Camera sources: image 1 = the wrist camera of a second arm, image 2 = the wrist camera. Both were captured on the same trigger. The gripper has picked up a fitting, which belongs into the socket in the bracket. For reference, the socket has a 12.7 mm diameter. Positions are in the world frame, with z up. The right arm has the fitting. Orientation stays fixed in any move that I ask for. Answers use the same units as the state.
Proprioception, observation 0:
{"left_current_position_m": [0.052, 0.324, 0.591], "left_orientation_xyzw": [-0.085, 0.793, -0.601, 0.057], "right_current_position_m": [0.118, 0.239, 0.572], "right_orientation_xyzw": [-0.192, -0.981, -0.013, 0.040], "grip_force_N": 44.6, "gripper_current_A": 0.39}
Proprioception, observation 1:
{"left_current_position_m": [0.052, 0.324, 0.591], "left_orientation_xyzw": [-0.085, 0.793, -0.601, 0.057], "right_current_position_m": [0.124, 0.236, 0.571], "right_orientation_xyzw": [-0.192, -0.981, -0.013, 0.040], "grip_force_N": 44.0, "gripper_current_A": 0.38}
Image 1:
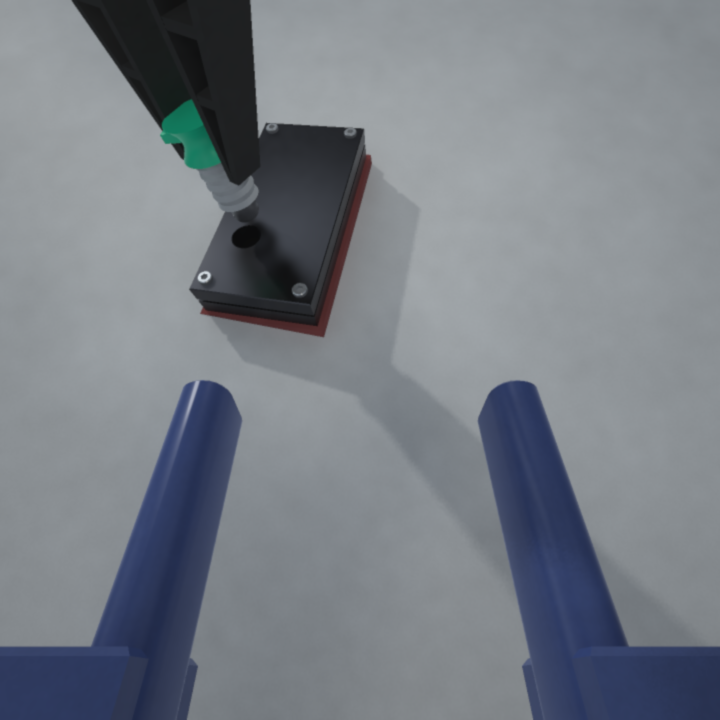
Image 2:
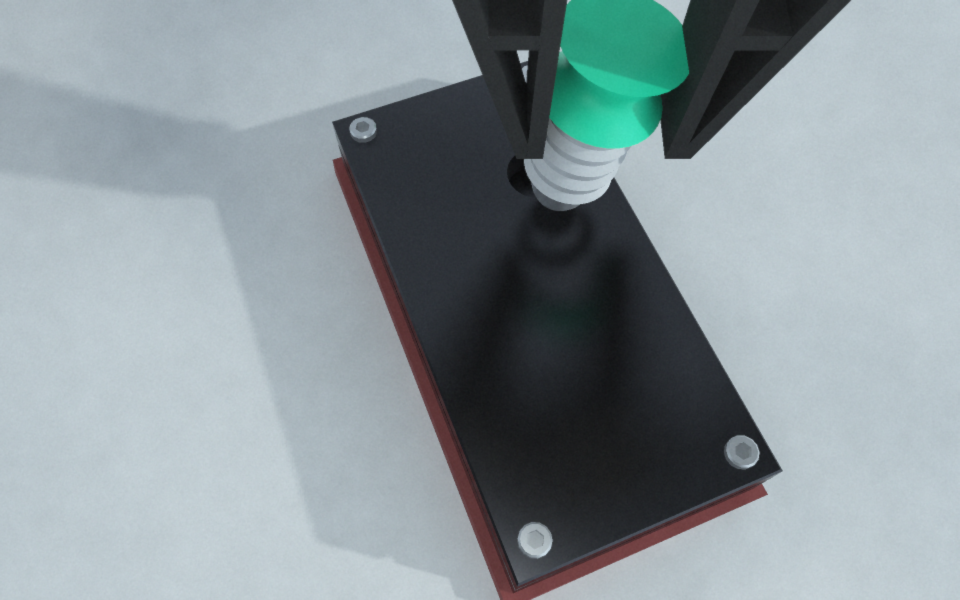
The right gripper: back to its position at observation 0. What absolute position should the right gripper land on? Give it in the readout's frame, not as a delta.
[0.118, 0.239, 0.572]
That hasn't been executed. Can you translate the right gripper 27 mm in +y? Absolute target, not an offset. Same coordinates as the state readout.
[0.124, 0.263, 0.571]
